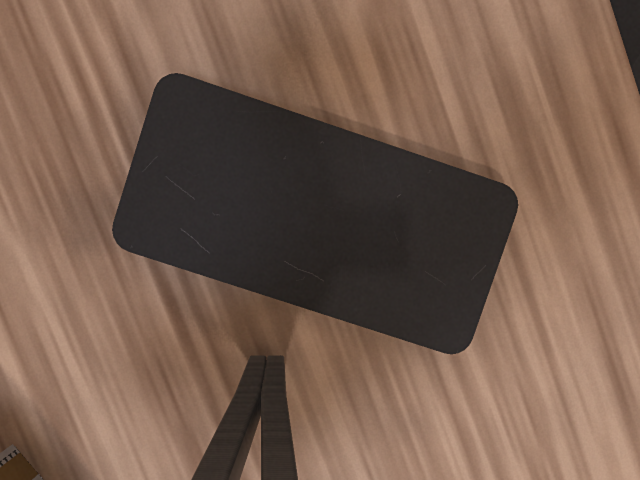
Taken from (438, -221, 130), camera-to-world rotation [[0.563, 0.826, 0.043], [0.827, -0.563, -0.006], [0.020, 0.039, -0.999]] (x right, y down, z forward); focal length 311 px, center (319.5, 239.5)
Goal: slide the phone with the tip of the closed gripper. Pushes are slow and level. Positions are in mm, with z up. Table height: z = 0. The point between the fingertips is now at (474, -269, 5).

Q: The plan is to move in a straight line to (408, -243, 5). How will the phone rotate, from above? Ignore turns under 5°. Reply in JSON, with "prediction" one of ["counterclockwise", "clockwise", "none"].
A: {"prediction": "clockwise"}

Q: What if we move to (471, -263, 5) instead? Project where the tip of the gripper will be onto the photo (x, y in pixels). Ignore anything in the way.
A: (275, 352)

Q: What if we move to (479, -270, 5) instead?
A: (271, 377)

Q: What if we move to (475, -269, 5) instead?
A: (268, 368)

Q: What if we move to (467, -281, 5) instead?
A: (233, 368)
